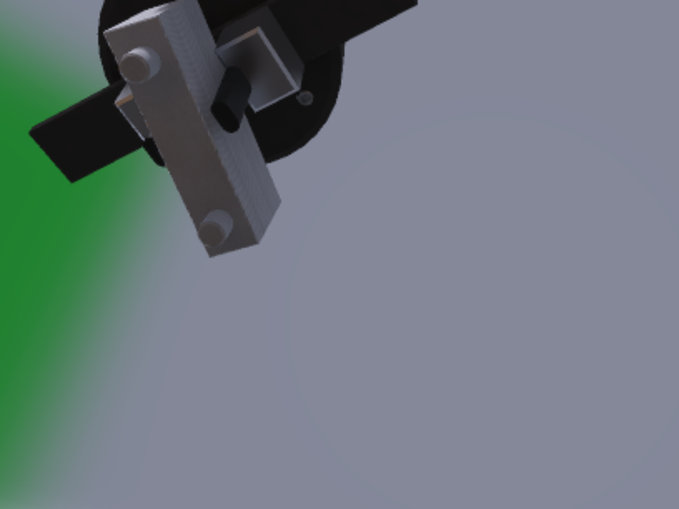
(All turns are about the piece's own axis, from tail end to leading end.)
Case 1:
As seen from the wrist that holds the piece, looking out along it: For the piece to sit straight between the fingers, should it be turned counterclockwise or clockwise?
Clockwise

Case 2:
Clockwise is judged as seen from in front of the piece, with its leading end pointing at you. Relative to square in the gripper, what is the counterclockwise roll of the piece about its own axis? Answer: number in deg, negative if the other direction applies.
-10

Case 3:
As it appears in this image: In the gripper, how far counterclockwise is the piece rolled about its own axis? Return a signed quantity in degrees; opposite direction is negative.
-10

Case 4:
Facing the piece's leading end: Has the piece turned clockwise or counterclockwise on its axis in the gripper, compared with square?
Clockwise
